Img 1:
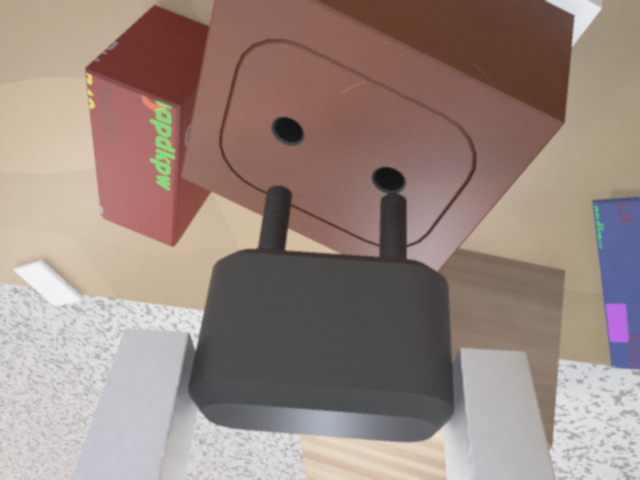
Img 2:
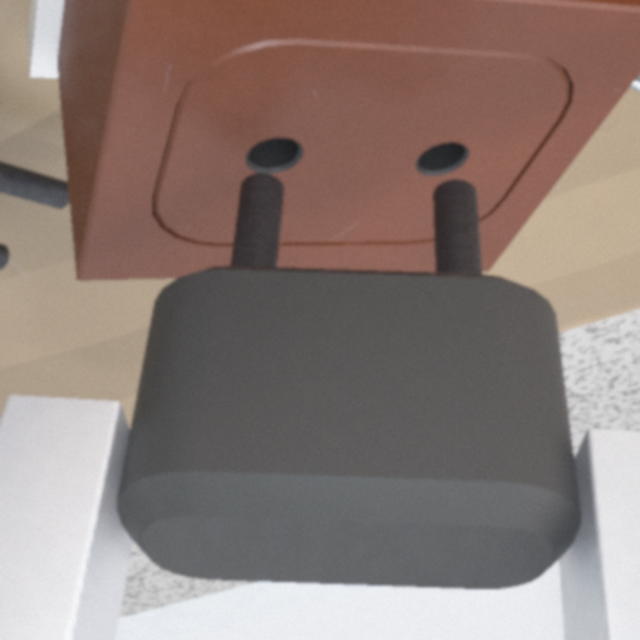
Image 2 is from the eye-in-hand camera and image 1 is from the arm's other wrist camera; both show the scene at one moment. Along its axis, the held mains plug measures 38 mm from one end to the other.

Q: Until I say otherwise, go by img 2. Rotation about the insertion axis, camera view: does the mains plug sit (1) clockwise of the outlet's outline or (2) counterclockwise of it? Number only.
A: 2
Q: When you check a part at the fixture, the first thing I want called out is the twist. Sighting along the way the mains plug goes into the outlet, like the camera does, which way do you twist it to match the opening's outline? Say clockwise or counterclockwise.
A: clockwise
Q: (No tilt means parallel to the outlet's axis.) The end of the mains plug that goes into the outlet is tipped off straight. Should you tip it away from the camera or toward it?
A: toward
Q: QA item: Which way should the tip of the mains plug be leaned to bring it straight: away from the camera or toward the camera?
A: The tip should be leaned 11° toward the camera.
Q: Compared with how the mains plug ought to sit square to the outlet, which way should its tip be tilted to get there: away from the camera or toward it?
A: Toward it
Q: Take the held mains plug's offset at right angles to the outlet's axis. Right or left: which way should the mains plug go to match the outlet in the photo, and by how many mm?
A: Right, 1.0 mm
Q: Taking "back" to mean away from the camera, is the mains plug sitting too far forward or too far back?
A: too far forward
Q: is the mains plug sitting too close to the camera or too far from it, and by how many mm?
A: too close to the camera, 3.5 mm
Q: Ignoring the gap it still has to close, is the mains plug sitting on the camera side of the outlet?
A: Yes
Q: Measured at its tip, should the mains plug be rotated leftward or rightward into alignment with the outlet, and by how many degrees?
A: Leftward, 12°
